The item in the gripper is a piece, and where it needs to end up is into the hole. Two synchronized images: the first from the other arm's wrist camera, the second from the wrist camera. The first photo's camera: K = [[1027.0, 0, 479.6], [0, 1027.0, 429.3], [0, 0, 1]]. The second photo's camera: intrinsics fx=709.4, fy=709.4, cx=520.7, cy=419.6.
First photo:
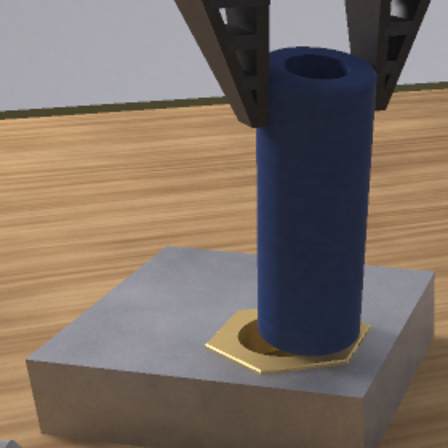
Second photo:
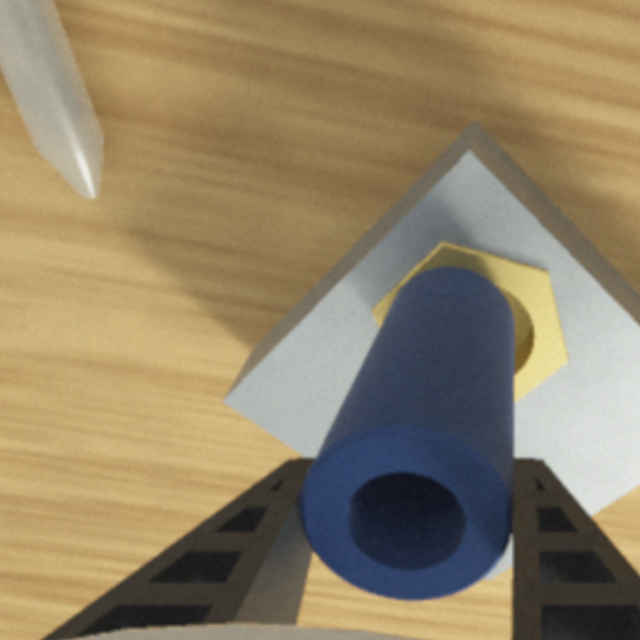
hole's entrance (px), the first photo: (289, 333)
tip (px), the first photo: (309, 326)
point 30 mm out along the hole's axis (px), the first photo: (283, 239)
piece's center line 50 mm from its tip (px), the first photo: (313, 172)
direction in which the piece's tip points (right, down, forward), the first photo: [-0.13, 0.77, 0.62]
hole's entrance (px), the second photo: (472, 337)
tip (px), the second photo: (451, 329)
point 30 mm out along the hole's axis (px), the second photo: (464, 409)
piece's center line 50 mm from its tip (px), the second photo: (428, 426)
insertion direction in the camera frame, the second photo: [0.00, -0.60, 0.80]
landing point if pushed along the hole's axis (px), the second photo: (452, 323)
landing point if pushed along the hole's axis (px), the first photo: (309, 334)

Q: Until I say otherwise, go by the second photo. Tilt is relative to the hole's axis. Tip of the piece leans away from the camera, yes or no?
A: Yes

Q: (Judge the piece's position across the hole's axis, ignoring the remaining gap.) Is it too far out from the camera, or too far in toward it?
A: Too far in toward the camera, 3.1 mm.

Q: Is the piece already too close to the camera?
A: Yes

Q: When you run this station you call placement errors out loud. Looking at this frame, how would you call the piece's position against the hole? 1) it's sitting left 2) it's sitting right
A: 1

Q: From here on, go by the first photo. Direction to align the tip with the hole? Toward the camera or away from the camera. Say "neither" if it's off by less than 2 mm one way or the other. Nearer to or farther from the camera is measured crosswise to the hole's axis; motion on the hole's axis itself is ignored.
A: neither

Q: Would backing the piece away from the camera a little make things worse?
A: No

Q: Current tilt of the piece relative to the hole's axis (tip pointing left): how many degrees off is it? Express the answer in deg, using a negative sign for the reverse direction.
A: 4.0

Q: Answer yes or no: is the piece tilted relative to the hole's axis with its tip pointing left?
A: yes
